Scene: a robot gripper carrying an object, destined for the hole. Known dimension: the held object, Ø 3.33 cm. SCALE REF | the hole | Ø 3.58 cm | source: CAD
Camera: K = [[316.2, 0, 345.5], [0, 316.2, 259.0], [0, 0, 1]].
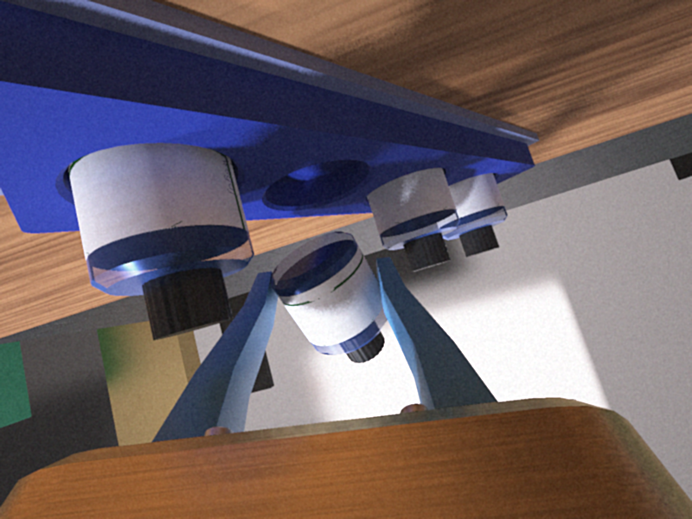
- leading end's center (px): (308, 254)
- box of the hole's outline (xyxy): [266, 161, 370, 209]
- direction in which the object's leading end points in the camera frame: [-0.46, -0.81, -0.37]
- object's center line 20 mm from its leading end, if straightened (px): (324, 310)
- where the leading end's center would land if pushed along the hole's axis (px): (294, 202)
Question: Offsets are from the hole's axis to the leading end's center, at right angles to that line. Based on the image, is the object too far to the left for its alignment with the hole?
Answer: Yes
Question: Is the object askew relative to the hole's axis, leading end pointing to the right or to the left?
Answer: left
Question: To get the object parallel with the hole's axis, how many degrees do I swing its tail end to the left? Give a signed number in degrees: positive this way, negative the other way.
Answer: 14
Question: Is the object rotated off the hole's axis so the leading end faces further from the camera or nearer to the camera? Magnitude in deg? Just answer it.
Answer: 28° nearer
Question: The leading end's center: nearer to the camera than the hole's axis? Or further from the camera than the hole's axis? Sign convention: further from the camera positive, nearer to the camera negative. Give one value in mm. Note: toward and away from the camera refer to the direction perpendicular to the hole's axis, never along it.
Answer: 7
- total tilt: 31°
